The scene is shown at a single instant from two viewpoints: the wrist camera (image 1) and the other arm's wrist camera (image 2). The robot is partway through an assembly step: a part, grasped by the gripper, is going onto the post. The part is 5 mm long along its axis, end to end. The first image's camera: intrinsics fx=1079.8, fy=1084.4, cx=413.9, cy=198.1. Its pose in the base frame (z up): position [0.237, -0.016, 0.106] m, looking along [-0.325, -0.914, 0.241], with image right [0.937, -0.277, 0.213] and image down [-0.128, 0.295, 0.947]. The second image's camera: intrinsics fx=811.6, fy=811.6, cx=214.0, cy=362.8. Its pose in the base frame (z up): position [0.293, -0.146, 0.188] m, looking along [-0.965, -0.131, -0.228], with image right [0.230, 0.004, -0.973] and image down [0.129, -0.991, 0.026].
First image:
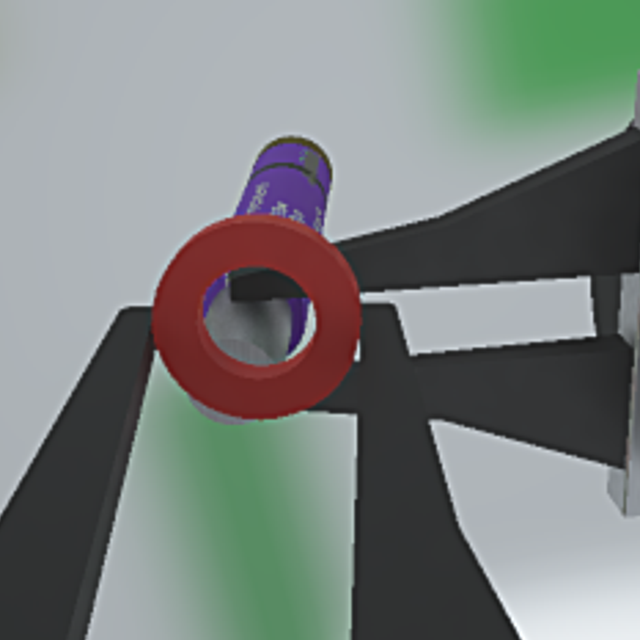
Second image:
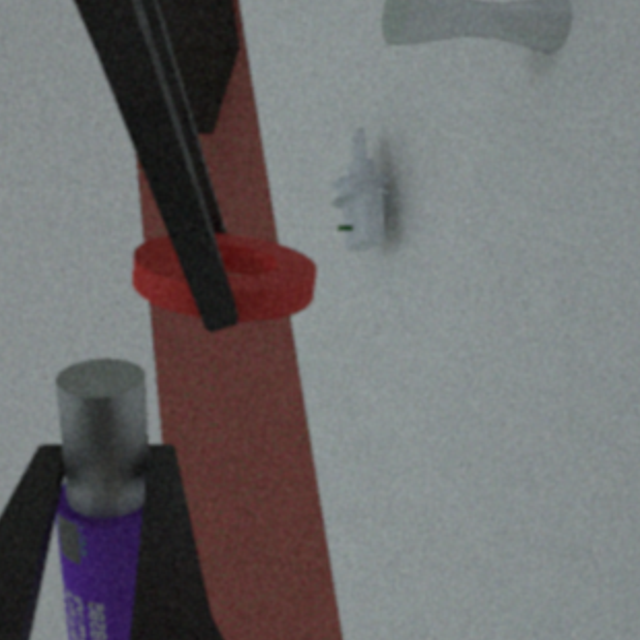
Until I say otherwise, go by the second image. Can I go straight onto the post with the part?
Not yet. Swing the part's back end 5° left, pivoting on its leading end. Shift the part 0.0220 m left and 0.0098 m away from the camera. Then slide it straight on.
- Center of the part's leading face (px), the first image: (260, 311)
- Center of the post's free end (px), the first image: (232, 382)
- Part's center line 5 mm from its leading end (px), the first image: (256, 322)
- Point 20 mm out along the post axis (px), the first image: (214, 444)
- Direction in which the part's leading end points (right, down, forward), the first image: [-0.02, -0.23, 0.97]
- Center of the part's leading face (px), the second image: (222, 288)
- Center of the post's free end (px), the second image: (100, 377)
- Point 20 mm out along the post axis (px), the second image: (93, 274)
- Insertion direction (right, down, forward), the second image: [0.00, 0.91, 0.42]
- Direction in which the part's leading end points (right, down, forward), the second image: [-0.08, 0.91, 0.41]
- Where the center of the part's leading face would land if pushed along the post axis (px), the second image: (222, 396)
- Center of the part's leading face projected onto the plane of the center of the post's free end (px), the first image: (274, 260)
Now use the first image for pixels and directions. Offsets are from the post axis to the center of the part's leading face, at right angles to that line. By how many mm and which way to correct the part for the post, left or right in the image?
1.3 mm left
